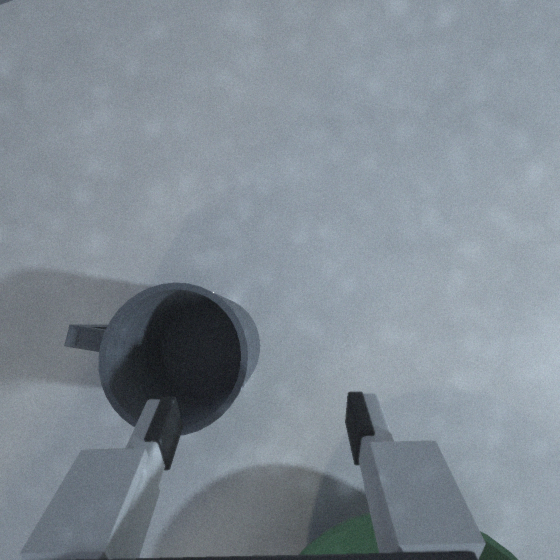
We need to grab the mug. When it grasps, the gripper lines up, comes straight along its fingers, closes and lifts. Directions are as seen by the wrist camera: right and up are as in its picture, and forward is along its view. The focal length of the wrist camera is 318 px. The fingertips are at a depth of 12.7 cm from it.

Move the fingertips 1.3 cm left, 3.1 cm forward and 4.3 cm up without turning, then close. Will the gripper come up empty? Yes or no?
Yes

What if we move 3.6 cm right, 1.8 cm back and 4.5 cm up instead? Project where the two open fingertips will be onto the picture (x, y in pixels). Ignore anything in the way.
[268, 302] and [462, 296]
